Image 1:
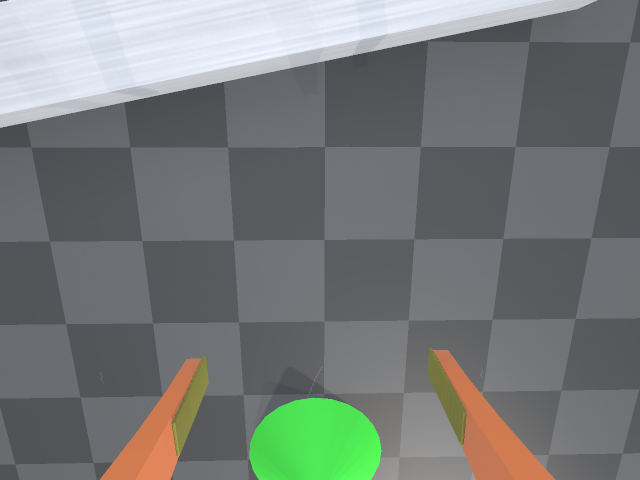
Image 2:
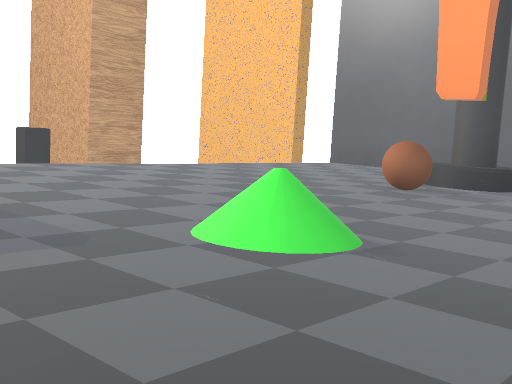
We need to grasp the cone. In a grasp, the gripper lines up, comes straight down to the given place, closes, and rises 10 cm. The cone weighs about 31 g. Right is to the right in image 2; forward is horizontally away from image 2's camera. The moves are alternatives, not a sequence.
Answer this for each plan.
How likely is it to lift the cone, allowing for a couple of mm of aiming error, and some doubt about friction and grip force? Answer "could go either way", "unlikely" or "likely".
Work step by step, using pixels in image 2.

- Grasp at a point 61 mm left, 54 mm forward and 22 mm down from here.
Open fingertips: [222, 162] and [339, 162]
Their height above the table: 29 mm
Way in: clear.
Between the pads: nothing. They close 3 mm short of it.
Answer: unlikely

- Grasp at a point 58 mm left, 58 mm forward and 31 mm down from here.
Open fingertips: [230, 188] and [343, 182]
Their height above the table: 21 mm
Way in: clear.
The fingers overlap it by 6 mm from their tips.
They meet a corner or a slope.
That's too steep for friction to hold.
Answer: unlikely
